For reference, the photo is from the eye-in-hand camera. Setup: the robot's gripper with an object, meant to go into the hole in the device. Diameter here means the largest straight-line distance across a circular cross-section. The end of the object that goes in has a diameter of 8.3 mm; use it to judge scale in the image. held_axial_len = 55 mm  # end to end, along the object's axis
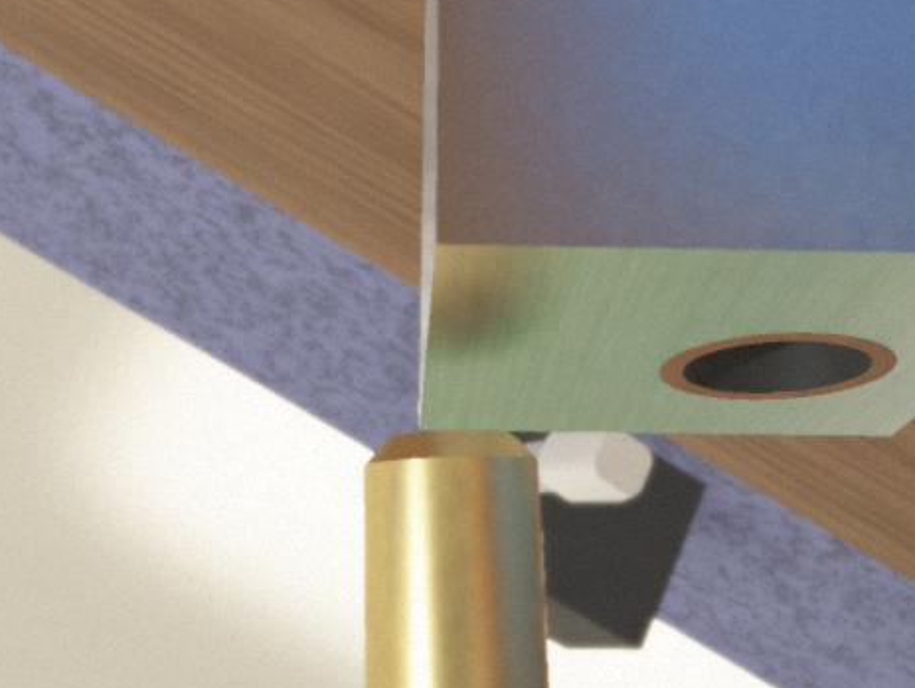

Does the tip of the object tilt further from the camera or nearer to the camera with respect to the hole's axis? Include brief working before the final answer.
If it were straight, the object would be seen about 77° from end-on
It's seen about 86° from end-on
Its back end leans 86 - 77 = 9° further from the camera, so its tip points nearer to the camera
Answer: nearer
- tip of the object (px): (449, 435)
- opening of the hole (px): (776, 368)
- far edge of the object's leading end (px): (456, 439)
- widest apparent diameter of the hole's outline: 191 px
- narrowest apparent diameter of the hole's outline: 52 px
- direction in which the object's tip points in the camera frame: [-0.04, -0.93, 0.38]
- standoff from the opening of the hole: 2.7 mm
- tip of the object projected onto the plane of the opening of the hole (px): (450, 378)
